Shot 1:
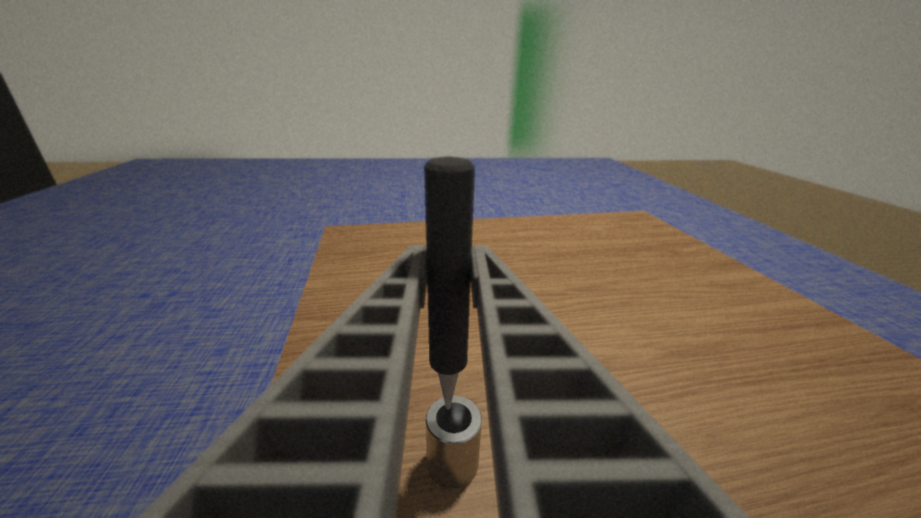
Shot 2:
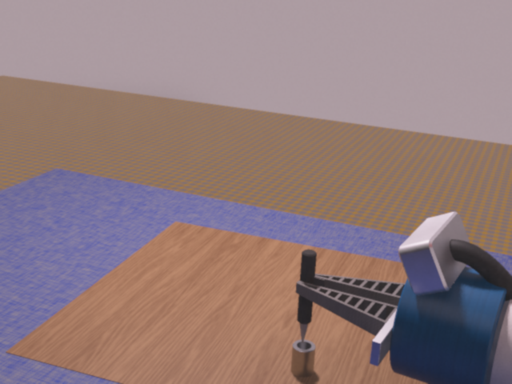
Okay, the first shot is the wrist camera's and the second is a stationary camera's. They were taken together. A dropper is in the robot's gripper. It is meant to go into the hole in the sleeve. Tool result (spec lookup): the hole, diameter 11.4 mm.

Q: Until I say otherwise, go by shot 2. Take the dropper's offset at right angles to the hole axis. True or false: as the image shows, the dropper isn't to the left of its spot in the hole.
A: False
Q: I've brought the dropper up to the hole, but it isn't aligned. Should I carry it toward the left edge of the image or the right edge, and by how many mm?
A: The right edge, 1.4 mm
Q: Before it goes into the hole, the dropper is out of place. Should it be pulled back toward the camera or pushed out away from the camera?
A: Pushed out
